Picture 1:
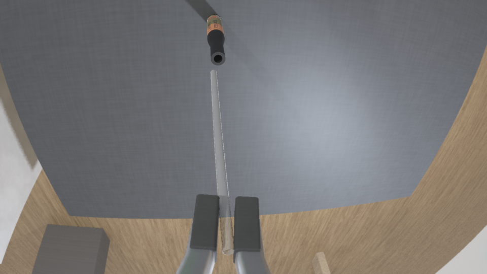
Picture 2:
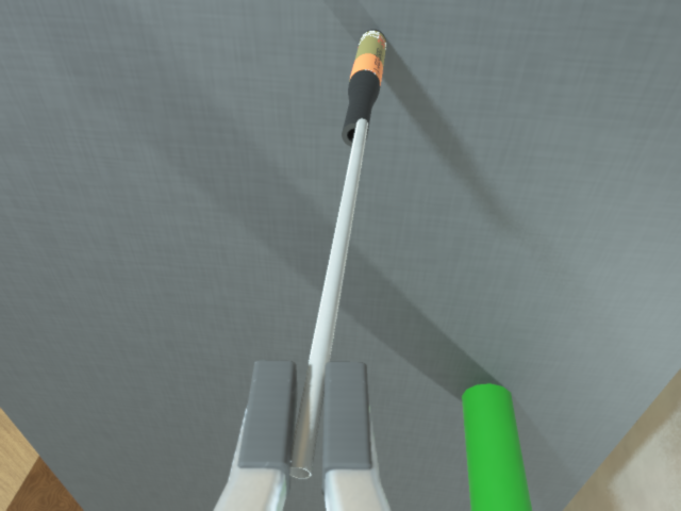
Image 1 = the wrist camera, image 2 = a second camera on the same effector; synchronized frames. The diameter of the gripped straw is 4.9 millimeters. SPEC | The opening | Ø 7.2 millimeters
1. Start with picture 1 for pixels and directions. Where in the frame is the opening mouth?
(218, 58)

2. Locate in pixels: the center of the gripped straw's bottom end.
(213, 72)

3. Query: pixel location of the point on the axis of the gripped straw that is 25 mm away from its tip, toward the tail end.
(214, 86)

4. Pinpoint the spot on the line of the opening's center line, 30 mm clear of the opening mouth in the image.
(219, 73)

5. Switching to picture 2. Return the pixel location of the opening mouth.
(354, 135)

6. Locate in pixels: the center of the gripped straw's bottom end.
(362, 124)

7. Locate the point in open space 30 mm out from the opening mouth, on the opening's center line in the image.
(347, 168)

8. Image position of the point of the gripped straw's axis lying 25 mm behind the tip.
(357, 151)

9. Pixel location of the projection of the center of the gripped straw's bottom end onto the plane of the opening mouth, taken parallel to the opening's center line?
(363, 117)

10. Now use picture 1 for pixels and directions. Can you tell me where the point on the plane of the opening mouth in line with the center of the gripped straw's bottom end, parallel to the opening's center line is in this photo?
(213, 69)

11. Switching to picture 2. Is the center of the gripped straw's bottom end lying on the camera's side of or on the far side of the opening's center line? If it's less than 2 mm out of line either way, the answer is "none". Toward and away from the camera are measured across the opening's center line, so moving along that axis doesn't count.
Camera's side

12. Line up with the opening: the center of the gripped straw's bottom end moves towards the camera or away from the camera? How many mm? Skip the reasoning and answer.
9.8 mm away

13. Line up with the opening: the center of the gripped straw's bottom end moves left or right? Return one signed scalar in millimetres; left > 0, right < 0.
2.6

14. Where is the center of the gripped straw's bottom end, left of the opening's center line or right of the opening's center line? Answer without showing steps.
Right

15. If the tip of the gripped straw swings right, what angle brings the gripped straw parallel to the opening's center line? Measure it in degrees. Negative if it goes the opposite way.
0
